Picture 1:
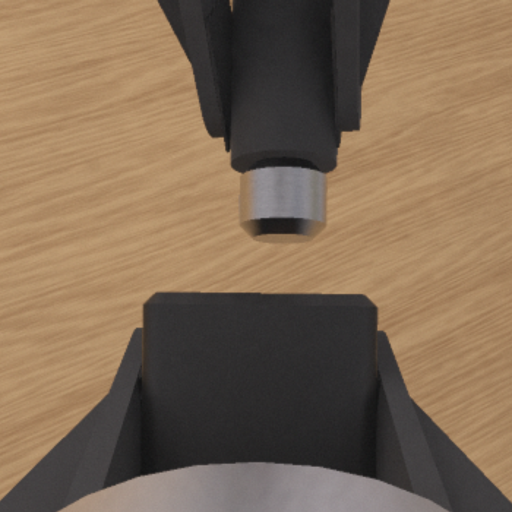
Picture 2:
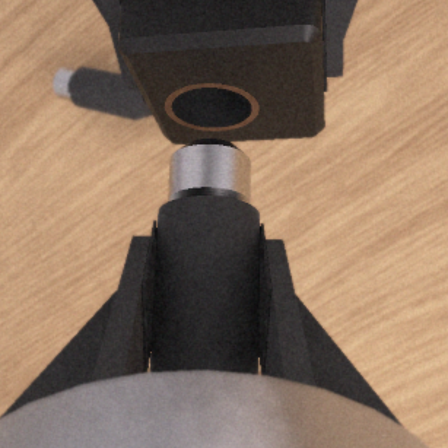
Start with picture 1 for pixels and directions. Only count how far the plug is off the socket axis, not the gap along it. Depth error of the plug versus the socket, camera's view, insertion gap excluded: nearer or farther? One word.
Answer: nearer

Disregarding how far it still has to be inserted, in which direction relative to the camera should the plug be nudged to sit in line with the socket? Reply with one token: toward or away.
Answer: away

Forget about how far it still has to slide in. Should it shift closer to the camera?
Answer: No
